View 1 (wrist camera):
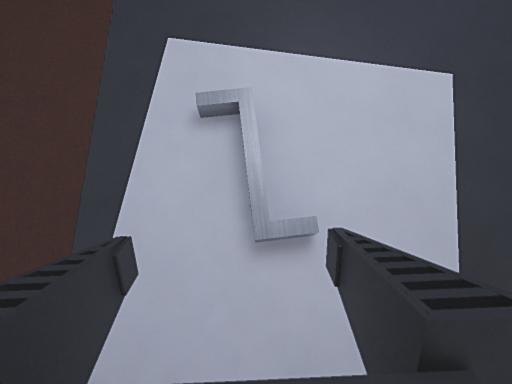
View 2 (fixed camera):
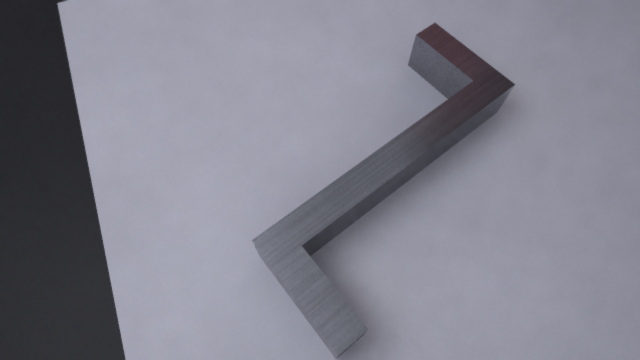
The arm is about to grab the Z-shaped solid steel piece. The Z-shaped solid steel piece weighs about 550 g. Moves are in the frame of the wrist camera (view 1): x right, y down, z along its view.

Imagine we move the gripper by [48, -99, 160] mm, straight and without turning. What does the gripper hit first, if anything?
The Z-shaped solid steel piece
